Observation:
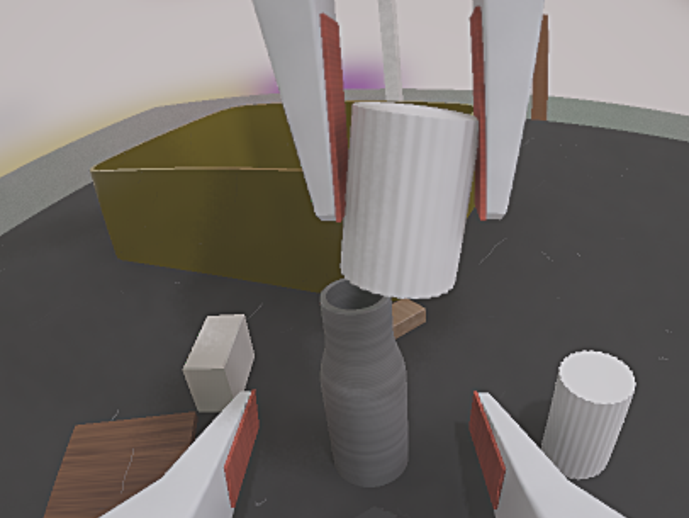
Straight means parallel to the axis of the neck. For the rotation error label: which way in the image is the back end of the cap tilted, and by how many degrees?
Right, 9°
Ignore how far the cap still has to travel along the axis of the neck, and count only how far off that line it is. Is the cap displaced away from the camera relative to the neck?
No
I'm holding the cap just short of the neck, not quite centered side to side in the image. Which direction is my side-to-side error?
Rightward.
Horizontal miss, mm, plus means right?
9.4 mm
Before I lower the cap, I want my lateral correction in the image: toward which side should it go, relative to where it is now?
The left.
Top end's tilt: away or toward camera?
away
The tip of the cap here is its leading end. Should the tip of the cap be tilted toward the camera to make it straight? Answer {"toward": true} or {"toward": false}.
{"toward": false}
